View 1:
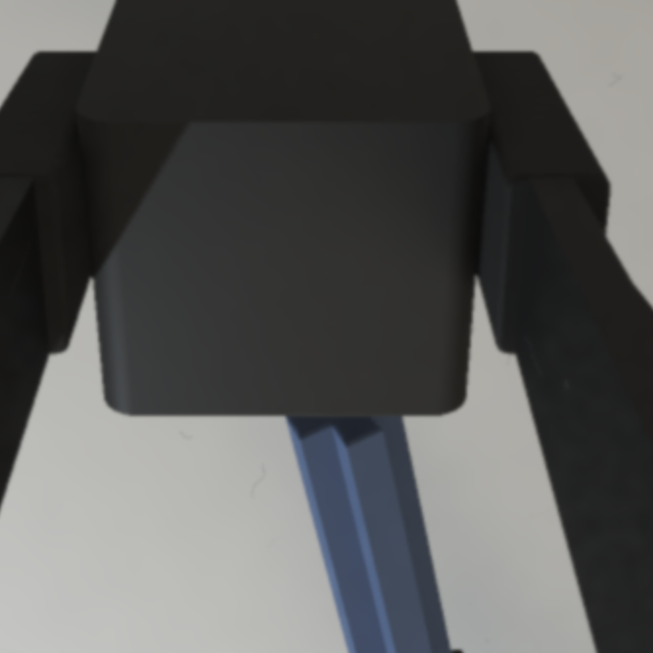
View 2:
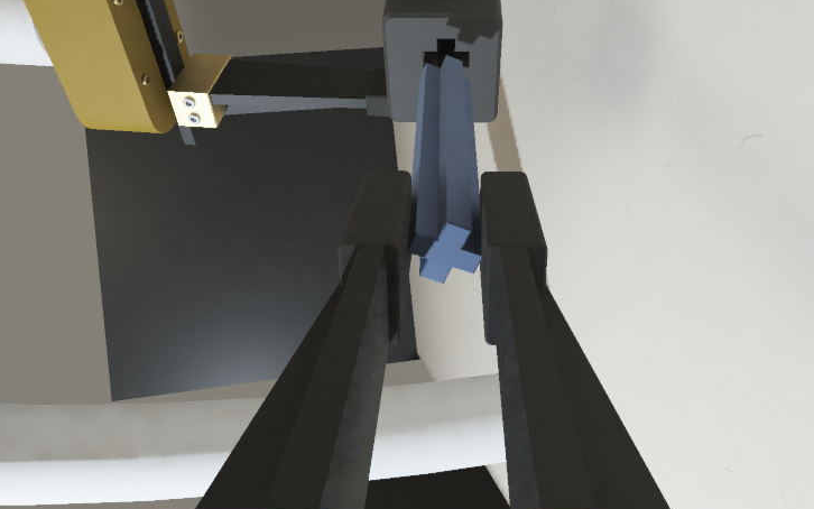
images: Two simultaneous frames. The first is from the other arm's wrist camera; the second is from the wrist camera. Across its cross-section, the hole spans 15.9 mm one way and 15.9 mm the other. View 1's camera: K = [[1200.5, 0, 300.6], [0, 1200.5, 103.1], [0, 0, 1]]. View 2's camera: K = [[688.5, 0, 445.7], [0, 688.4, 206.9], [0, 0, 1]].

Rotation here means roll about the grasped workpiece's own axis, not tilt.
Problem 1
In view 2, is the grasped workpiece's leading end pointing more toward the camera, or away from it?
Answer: away
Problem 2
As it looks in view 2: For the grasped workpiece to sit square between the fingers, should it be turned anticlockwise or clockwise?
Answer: anticlockwise
